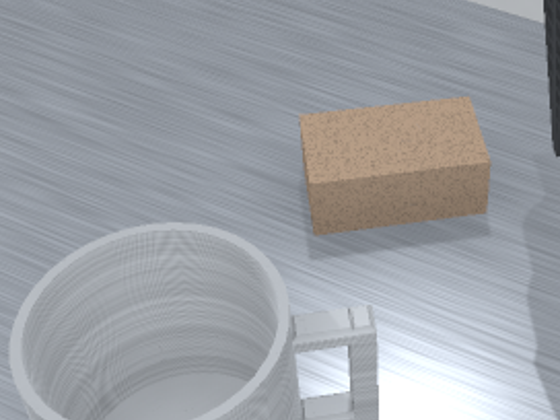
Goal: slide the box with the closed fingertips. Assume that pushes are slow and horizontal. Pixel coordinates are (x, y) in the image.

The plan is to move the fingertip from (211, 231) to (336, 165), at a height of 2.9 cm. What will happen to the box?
It slides along with almost no turn.
